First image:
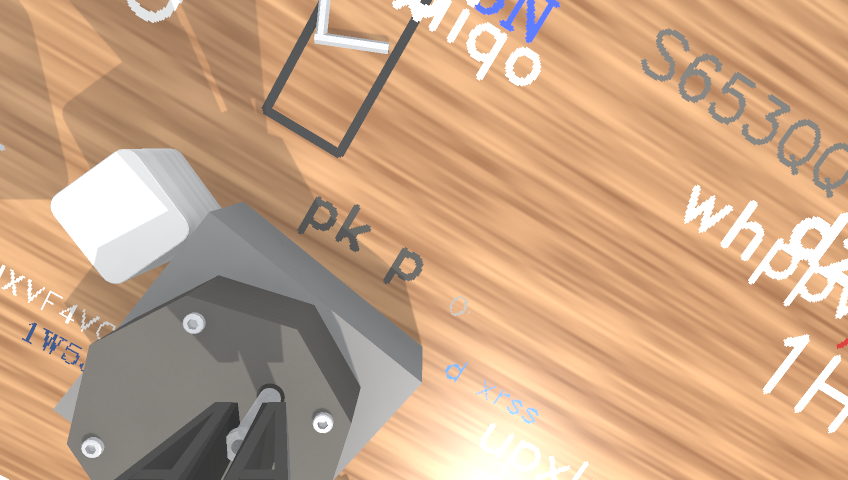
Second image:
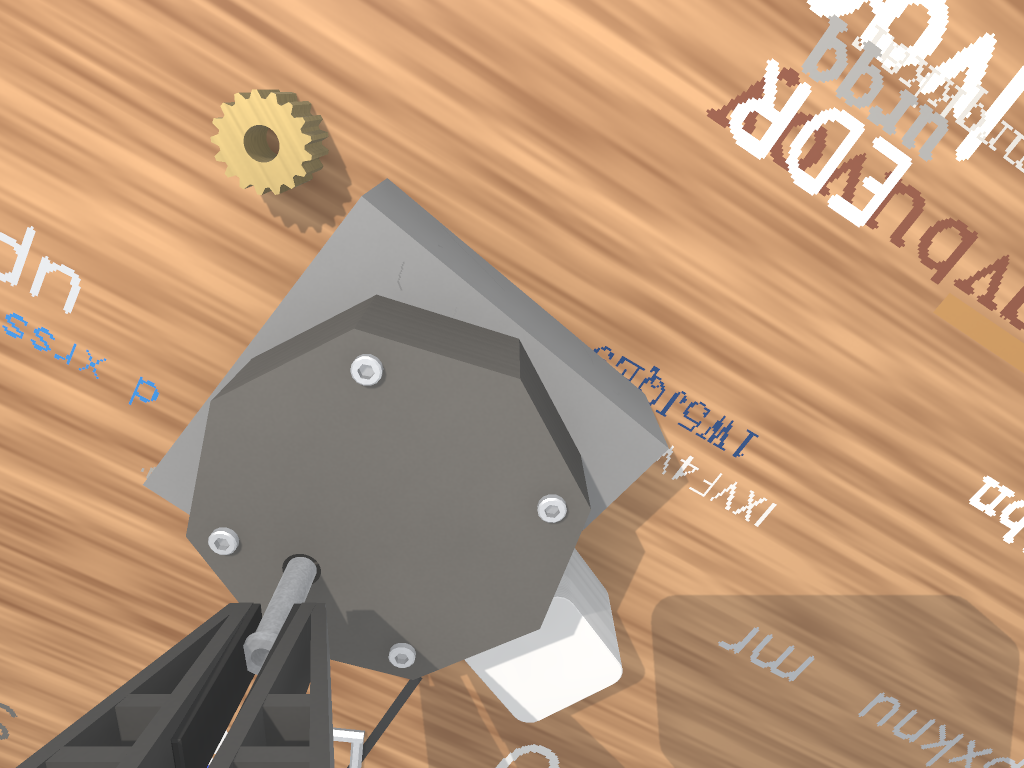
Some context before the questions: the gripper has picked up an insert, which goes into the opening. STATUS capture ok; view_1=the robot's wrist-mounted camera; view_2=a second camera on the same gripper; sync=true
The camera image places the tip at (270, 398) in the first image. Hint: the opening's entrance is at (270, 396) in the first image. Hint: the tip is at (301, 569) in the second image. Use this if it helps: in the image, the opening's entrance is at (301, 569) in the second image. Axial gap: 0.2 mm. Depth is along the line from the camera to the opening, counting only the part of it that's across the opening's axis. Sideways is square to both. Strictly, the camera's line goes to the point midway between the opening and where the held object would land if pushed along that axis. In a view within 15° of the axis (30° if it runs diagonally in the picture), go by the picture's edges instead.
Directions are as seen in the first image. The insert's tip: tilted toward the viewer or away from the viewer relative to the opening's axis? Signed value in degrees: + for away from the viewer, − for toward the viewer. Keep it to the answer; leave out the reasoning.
0

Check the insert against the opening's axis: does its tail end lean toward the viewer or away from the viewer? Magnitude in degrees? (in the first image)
0 deg
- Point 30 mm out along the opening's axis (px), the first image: (233, 457)
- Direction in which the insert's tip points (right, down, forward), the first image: [0.00, -0.17, 0.99]
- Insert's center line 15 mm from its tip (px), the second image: (280, 618)
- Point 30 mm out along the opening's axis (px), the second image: (253, 679)
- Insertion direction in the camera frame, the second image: [0.00, -0.38, 0.93]
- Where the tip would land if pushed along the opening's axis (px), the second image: (302, 568)
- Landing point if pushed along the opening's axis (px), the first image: (270, 397)
